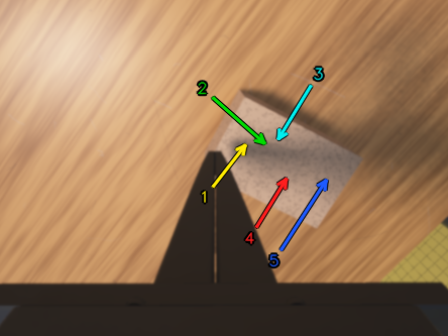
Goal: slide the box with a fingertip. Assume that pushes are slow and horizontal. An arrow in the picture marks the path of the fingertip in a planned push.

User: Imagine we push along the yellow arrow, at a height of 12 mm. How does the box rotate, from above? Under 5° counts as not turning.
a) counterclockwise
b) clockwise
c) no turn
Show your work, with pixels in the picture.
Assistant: The push goes from (213, 186) to (245, 145).
In the picture, it goes mostly up.
The center of mass is at (275, 154).
The push's line passes left of the center of mass.
Pushing up, left of the center of mass, turns it clockwise.
Answer: b
